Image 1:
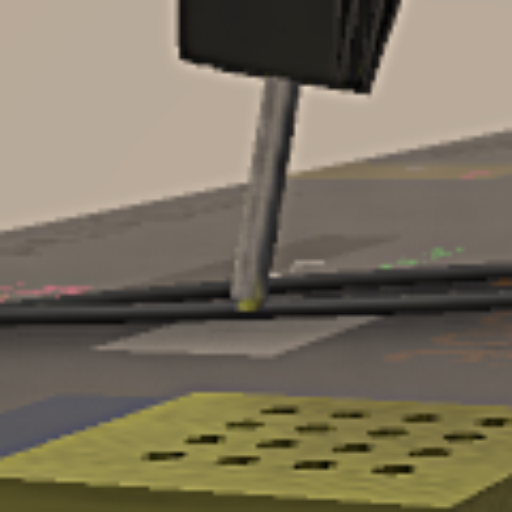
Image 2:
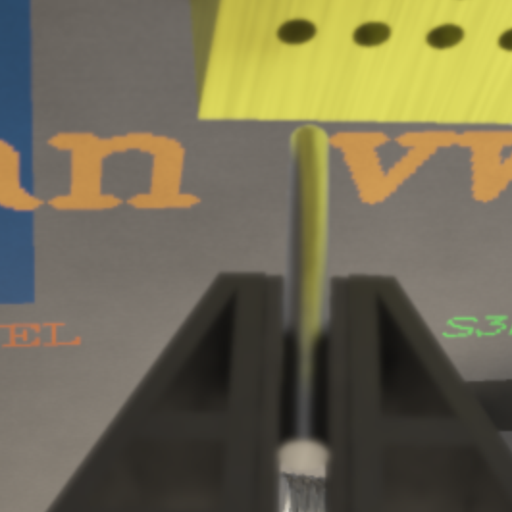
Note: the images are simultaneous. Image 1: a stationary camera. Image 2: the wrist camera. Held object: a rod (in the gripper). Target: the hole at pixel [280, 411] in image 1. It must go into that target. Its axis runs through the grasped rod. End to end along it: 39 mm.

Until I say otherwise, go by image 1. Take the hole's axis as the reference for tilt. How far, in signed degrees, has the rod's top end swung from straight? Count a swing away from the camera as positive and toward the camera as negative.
+4°
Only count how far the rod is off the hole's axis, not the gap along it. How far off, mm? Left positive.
3.4 mm
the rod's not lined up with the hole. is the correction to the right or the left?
to the right
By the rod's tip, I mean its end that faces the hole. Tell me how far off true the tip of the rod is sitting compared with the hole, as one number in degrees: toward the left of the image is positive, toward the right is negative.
11°
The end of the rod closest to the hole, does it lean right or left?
It leans left.
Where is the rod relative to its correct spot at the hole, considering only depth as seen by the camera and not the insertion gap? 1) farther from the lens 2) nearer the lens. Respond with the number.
1
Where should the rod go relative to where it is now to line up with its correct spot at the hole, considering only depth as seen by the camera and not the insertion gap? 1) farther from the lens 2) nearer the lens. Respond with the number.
2
